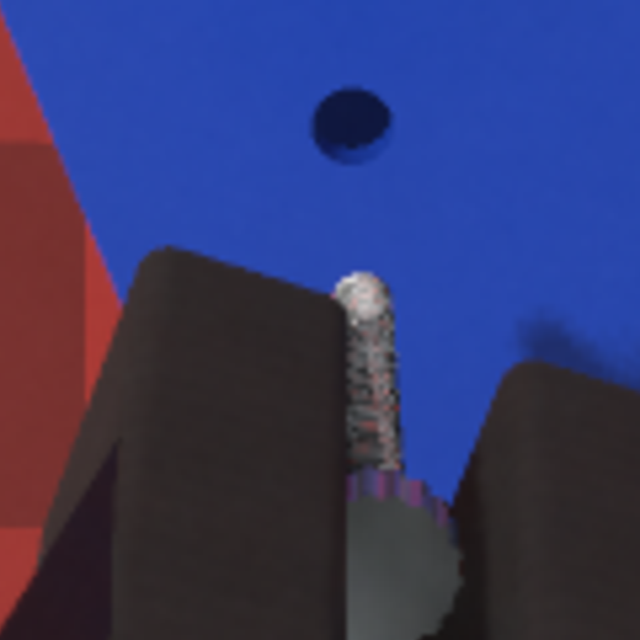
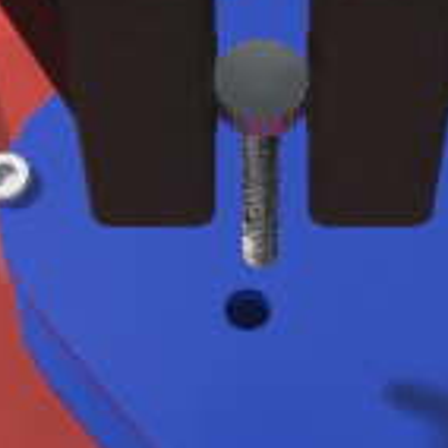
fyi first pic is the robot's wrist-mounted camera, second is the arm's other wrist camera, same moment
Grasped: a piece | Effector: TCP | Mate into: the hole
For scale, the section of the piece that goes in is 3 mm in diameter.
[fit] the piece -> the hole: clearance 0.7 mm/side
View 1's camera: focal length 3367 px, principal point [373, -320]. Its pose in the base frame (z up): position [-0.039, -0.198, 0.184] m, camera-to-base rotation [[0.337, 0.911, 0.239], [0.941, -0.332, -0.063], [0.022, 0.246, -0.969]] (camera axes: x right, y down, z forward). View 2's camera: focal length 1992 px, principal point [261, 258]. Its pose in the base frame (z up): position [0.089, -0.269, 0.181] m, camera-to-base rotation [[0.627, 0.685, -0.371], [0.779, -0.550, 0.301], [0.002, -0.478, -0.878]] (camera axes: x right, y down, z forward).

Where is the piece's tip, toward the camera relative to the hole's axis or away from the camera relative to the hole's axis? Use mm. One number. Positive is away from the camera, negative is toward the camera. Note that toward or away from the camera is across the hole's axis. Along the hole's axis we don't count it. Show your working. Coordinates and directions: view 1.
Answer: View 1: tip at [362, 299], hole at [352, 126]
View 2: tip at [260, 254], hole at [247, 309]
Let g be the gap along the axis, d the offset away from view 1's camera, and s the offset to the right in view 1
s ≈ 0.1 mm
In view 1 it looks 8.3 mm out along the axis: 0.37 g + 0.93 d = 8.3
In view 2 it looks 4.6 mm out along the axis: 0.46 g - 0.83 d + 0.31 s = 4.6
Solving: g = 15.2 mm, d = 2.9 mm
So: 2.9
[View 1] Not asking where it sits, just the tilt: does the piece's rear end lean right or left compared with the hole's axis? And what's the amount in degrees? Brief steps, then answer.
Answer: Tip at [362, 299]
20 mm back along its center line: [371, 499]
If it were straight, that would be at [371, 499]
The difference has a component of 0.0 px right
At about 23.57 px/mm, that's 0.0 / 23.57 = 0.0 mm
Its rear end leans asin(0.0 / 20) = 0° that way
So: 0°
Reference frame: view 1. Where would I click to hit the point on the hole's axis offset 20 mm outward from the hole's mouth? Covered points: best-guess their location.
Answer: [359, 287]
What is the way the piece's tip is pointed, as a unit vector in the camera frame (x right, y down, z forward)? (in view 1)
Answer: [-0.02, -0.25, 0.97]
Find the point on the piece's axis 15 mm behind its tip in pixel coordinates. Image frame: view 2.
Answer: [260, 160]
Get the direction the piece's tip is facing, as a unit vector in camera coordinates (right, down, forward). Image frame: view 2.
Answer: [0.00, 0.48, 0.88]
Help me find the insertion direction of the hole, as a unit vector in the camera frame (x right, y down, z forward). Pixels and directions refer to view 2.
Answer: [0.00, 0.48, 0.88]
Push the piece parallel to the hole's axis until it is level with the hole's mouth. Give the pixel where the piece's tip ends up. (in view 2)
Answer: [260, 334]
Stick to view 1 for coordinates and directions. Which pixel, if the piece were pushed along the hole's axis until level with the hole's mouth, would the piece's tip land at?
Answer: [357, 176]
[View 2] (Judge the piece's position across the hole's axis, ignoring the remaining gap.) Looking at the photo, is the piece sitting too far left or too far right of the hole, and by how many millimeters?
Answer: Too far right, 1.1 mm
